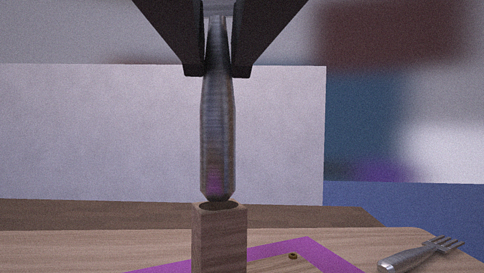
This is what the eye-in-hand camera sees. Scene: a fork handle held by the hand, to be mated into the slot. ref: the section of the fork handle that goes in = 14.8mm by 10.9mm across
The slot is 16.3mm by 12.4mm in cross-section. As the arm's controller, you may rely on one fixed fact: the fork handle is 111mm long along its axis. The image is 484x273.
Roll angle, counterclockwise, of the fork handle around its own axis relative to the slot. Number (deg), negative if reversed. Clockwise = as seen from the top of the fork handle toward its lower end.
-31
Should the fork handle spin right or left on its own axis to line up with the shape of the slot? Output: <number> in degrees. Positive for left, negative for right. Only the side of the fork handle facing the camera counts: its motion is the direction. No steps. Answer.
-31
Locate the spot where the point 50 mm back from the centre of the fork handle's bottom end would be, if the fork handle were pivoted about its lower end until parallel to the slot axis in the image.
(219, 76)
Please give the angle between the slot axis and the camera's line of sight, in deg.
73°
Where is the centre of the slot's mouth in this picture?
(218, 205)
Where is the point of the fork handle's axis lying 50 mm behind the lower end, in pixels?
(217, 76)
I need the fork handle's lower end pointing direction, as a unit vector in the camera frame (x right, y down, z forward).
[0.00, 1.00, 0.06]
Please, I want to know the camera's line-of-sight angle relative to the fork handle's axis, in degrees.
73°
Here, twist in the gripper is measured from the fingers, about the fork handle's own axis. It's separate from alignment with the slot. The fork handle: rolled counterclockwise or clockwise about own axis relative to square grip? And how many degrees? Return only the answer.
clockwise, 13°
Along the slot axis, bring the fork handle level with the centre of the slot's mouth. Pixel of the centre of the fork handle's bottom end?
(217, 203)
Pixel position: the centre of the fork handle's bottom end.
(217, 199)
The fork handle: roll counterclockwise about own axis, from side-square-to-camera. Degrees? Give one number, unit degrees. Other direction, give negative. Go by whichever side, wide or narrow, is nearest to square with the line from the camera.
-12
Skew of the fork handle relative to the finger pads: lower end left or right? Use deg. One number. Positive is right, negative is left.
+1
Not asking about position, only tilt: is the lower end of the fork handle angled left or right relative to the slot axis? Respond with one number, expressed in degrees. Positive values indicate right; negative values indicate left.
+1
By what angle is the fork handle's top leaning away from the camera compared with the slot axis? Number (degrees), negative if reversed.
-1
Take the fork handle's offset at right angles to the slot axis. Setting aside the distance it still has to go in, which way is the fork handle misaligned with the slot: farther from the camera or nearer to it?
Farther
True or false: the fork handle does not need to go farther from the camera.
True
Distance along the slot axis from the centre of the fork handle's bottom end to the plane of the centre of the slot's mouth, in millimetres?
1.7 mm
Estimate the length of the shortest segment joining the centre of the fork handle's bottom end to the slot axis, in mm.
2.1 mm
